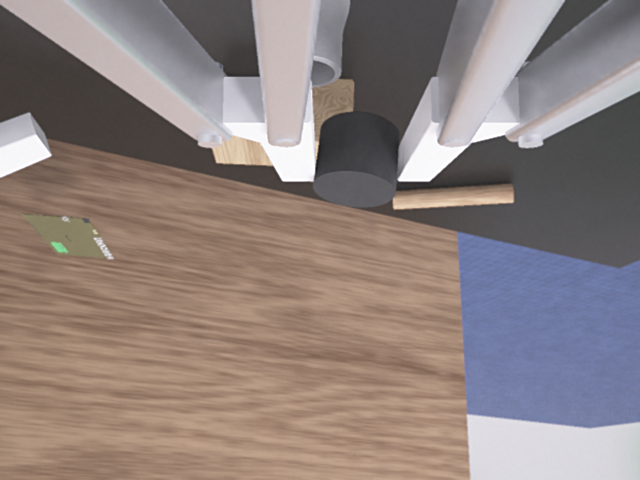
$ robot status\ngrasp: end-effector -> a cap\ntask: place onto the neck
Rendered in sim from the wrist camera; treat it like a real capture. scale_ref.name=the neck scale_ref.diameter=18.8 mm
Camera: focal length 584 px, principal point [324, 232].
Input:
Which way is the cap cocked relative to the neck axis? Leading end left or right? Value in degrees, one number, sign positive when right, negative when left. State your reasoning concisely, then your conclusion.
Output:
Leading end at [359, 133]
10 mm back along its center line: [356, 164]
If it were straight, that would be at [359, 166]
The difference has a component of 2.8 px left
At about 3.57 px/mm, that's 2.8 / 3.57 = 0.8 mm
Its tail end leans asin(0.8 / 10) = 5° that way, so its leading end points right
=> 5

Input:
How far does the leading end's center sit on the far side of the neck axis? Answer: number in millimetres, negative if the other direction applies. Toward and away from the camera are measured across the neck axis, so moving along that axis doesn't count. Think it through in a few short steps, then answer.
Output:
Leading end at [359, 133], neck at [307, 73]
Gap along the axis ≈ 13.8 mm
Pushed straight on, it lands at [361, 88]
Its miss has a component of 13.3 px away from the camera
Scale that way ≈ 1.59 px/mm
Offset = 13.3 / 1.59 = 8.4 mm
=> 8.4

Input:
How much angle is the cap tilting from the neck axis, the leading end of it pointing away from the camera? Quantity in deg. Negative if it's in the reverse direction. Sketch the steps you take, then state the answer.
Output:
If it were straight, the cap would be seen about 69° from end-on
It's seen about 59° from end-on
Its tail end leans 69 - 59 = 10° towards the camera, so its leading end points away from the camera
=> 10
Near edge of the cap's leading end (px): [363, 111]
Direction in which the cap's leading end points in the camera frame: [0.11, -0.93, 0.36]
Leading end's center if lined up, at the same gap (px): [305, 120]
